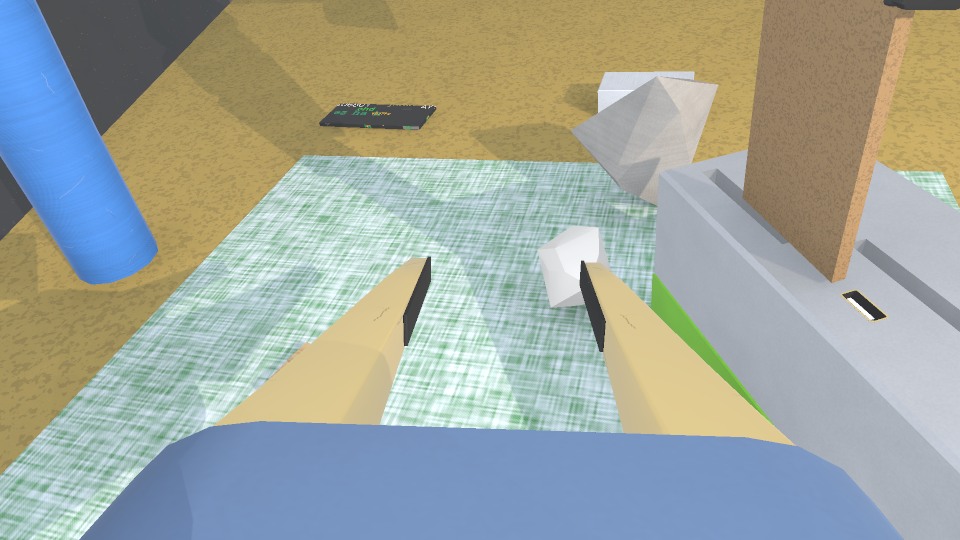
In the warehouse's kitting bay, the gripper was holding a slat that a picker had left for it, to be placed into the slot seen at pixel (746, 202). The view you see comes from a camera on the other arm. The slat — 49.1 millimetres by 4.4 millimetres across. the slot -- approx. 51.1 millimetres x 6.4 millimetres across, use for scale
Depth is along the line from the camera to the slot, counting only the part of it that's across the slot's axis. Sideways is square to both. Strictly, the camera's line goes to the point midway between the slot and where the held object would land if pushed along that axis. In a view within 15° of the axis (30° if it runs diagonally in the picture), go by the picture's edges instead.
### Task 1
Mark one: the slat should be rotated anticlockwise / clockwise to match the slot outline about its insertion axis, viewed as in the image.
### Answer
anticlockwise
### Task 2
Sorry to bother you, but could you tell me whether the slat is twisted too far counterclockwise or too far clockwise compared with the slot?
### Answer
Clockwise
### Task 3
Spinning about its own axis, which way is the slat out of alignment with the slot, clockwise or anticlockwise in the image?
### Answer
It's out clockwise.
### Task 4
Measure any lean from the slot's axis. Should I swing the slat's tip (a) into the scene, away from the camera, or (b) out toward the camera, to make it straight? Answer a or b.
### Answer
b
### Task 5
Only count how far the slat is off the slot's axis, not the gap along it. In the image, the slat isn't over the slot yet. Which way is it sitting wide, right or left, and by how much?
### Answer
Right, 14.9 mm
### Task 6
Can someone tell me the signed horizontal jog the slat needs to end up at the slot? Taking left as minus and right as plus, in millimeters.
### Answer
-14.9 mm
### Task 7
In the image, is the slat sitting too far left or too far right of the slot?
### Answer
Right
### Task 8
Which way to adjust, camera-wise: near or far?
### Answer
Far.
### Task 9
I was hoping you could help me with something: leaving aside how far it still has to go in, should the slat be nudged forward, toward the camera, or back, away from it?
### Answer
back
